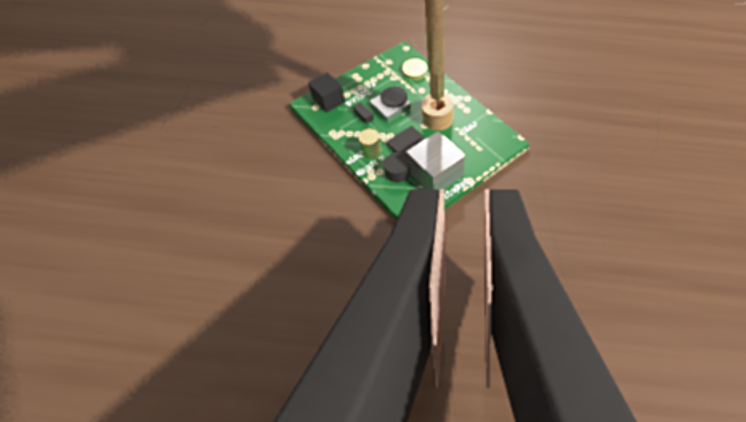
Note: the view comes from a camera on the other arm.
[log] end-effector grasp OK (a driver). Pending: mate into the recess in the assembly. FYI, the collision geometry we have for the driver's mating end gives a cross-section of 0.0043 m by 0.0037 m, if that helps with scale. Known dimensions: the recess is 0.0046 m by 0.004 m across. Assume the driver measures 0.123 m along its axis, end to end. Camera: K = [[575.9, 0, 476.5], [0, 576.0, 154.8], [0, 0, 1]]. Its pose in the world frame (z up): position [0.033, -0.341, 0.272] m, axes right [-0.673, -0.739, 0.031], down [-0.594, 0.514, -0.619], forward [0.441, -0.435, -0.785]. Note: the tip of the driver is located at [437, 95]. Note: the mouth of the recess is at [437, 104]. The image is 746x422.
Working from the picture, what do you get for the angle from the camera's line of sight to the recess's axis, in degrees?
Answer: 43°
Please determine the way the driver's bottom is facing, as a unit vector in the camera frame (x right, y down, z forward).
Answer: [-0.03, 0.62, 0.79]
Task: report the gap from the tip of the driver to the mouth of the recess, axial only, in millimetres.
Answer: 5.8 mm
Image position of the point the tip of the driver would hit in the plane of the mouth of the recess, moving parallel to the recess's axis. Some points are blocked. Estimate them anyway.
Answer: [437, 110]
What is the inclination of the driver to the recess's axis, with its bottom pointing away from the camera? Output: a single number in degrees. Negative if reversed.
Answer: 0
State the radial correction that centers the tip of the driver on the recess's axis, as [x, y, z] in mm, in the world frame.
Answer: [1.8, -1.4, 0.0]
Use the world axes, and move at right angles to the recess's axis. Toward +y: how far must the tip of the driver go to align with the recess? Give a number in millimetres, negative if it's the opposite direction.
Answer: -1.4
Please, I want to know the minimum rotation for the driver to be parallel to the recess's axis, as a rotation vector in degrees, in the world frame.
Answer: [0, 0, 0]
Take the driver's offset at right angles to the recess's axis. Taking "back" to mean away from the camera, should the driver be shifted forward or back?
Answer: back
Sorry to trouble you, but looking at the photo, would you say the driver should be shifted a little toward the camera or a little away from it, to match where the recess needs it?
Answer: away
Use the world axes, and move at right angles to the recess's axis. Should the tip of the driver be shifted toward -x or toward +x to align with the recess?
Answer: +x
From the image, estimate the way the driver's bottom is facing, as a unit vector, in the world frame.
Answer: [0.00, 0.00, -1.00]
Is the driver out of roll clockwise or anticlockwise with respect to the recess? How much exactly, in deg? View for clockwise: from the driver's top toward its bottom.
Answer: Hard to tell from this view: probably between 16° clockwise and 18° anticlockwise. A closer look or another angle would help.
